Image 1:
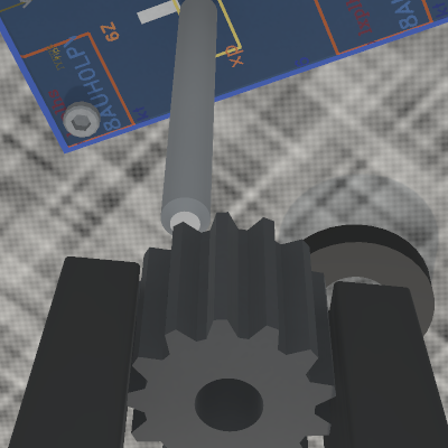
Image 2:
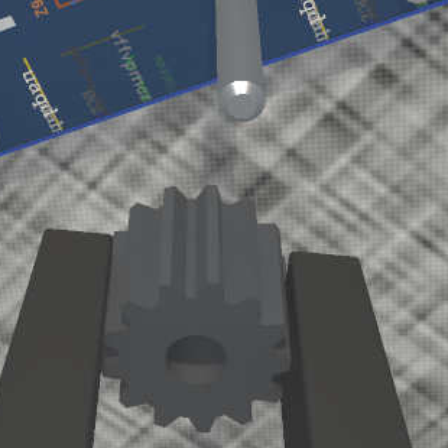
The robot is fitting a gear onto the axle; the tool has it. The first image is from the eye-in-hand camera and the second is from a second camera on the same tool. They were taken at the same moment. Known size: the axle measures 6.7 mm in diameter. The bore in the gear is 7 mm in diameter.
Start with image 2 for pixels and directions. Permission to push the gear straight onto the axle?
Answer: No. Shift the gear 6.3 mm right and 7.3 mm toward the camera. Then guide it straight on.
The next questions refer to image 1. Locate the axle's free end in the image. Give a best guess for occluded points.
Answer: (185,224)
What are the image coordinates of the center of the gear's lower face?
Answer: (230,291)
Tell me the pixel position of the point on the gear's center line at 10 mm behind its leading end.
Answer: (229,348)
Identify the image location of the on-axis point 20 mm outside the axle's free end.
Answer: (179,319)
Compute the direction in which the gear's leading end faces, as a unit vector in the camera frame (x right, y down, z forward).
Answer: [0.06, -0.45, 0.89]
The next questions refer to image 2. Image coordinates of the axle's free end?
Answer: (241,106)
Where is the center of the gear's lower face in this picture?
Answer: (197,256)
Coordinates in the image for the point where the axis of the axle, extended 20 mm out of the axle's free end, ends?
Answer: (246,186)
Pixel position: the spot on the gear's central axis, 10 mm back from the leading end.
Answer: (196,308)
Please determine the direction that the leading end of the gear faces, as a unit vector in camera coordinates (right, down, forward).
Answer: [0.06, -0.45, 0.89]
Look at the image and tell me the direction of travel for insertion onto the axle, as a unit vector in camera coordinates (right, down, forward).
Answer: [0.06, -0.45, 0.89]
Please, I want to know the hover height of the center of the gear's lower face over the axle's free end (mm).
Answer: 24.4 mm
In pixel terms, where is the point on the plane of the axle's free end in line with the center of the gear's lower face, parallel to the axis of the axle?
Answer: (197,151)
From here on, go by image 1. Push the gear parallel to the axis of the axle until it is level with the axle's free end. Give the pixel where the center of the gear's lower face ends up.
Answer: (231,176)
